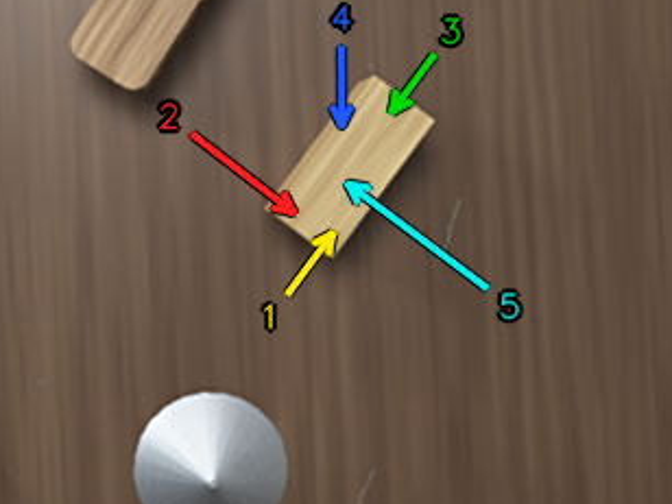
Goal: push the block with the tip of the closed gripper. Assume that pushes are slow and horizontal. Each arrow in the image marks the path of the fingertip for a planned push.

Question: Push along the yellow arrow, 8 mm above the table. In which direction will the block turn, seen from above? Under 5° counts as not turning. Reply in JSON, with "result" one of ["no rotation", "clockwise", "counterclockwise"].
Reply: {"result": "counterclockwise"}
